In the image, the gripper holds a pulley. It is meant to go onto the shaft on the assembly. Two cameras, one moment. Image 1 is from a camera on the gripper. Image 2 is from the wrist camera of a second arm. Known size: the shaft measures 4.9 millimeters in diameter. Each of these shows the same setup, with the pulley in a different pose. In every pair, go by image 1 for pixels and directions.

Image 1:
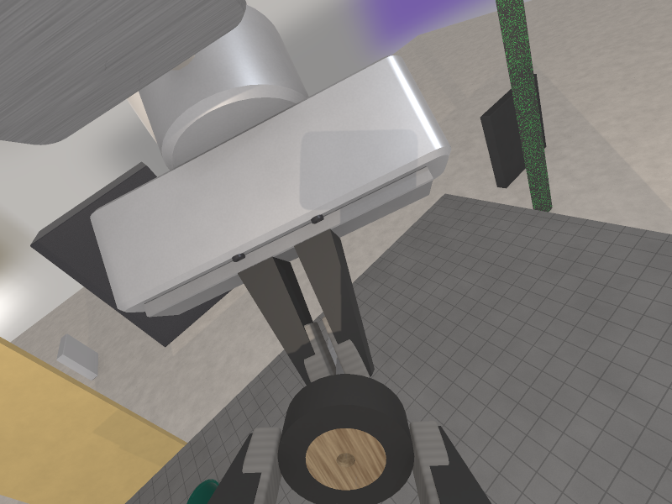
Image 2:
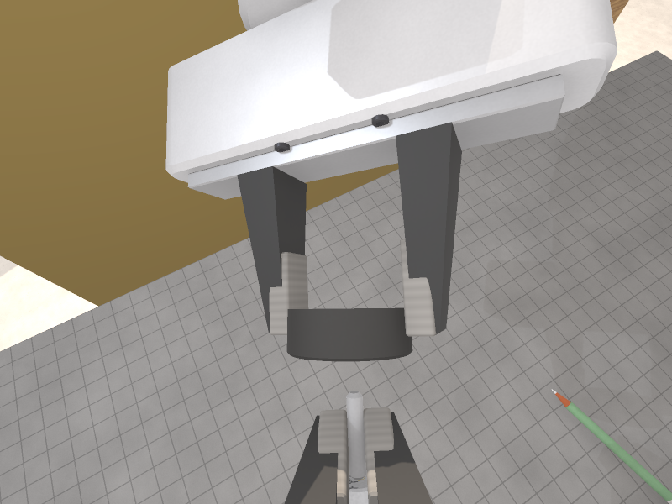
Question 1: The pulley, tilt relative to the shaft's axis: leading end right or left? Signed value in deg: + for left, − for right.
-1
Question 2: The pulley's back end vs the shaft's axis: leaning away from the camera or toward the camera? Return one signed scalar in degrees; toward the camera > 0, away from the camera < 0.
-2
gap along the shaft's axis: 11.4 mm

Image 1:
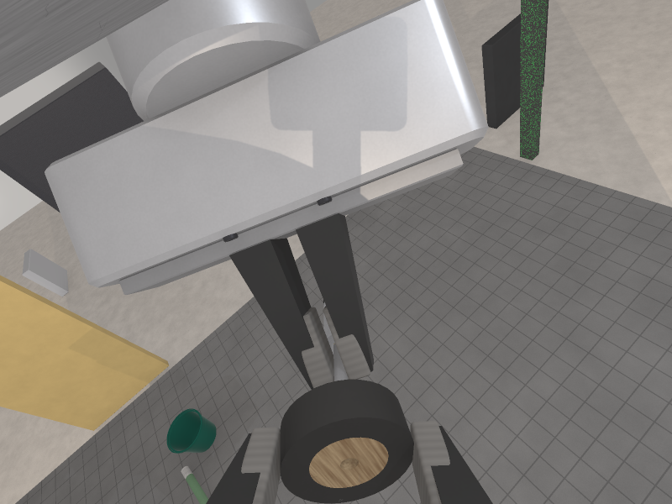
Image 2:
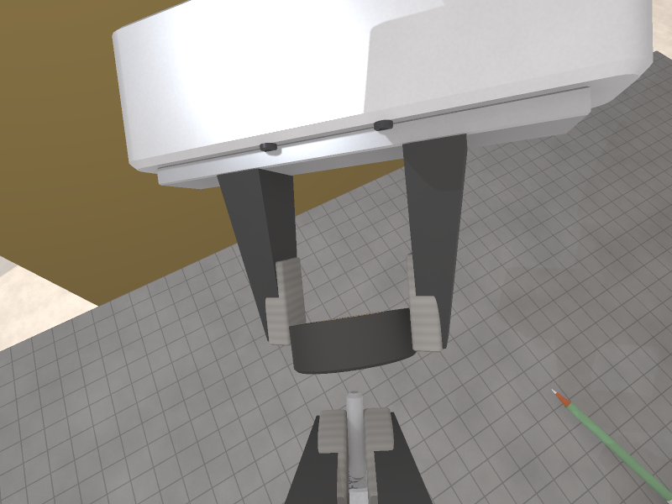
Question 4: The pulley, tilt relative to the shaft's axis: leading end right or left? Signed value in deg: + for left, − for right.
7
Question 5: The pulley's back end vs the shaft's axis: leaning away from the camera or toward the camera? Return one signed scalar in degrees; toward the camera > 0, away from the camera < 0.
0
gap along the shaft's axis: 8.8 mm

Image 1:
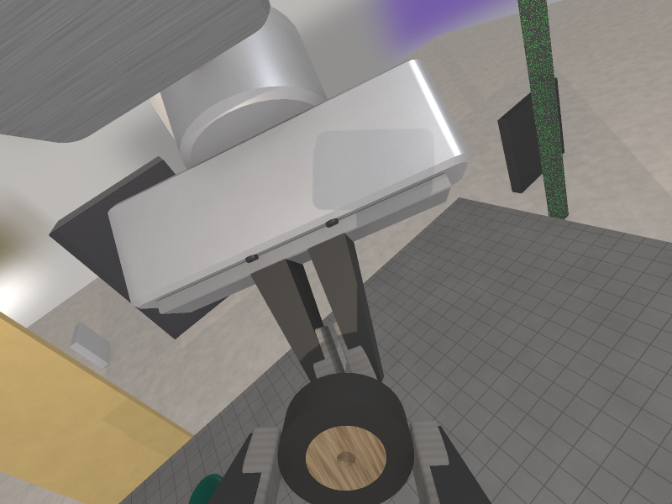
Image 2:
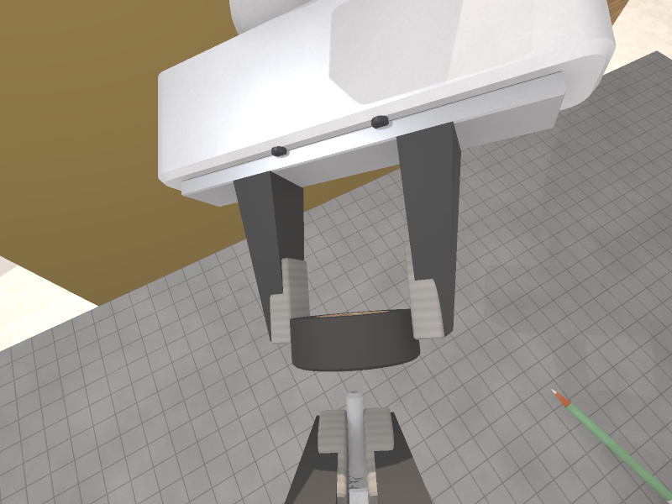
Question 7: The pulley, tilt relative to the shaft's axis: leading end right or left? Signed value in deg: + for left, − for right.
2
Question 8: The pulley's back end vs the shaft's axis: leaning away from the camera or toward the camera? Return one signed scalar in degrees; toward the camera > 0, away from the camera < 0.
0
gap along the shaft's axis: 9.8 mm

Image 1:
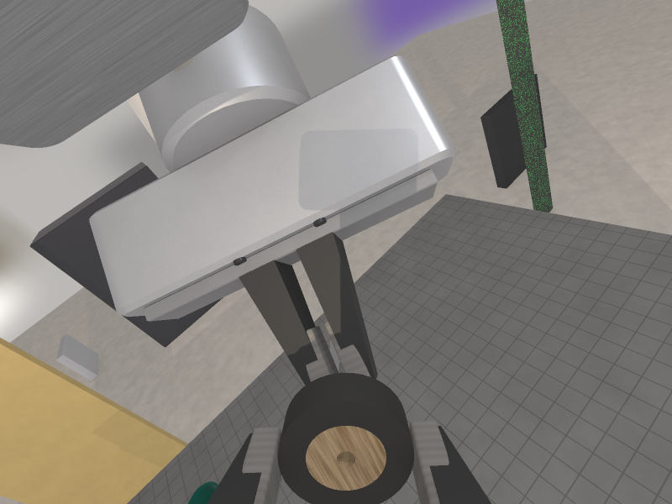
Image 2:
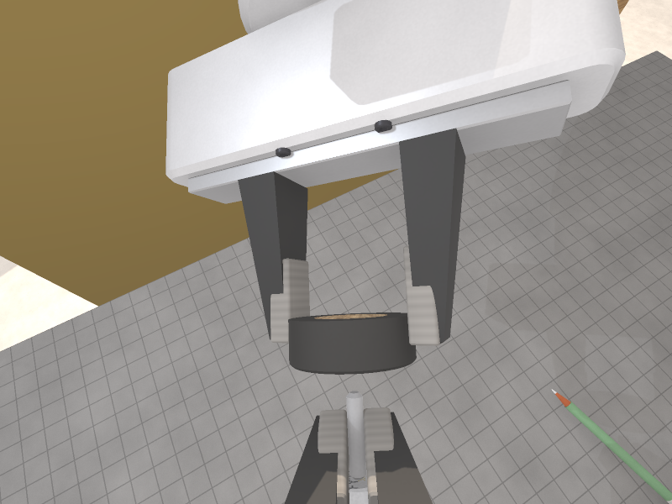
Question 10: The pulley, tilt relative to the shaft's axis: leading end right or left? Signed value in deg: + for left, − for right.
0
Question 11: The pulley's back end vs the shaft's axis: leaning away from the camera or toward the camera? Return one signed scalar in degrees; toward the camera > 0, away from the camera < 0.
0
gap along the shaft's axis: 9.0 mm
